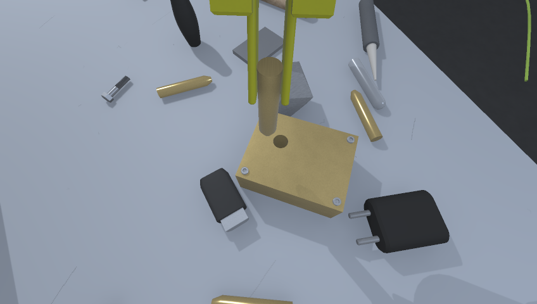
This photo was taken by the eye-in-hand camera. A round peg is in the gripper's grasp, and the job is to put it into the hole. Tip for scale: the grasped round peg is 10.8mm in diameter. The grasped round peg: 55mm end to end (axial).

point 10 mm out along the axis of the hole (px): [281, 135]

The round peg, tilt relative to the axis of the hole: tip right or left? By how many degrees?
1° left
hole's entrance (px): [280, 141]
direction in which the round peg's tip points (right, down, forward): [-0.01, 0.40, 0.91]

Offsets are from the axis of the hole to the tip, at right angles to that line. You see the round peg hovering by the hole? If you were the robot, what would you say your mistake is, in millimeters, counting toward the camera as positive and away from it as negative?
+9.3 mm
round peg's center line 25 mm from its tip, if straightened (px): [267, 110]
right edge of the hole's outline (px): [288, 141]
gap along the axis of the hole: 29.9 mm

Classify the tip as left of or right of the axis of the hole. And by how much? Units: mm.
9.5 mm left
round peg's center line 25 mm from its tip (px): [268, 109]
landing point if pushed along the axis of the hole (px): [267, 151]
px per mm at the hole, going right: 1.3
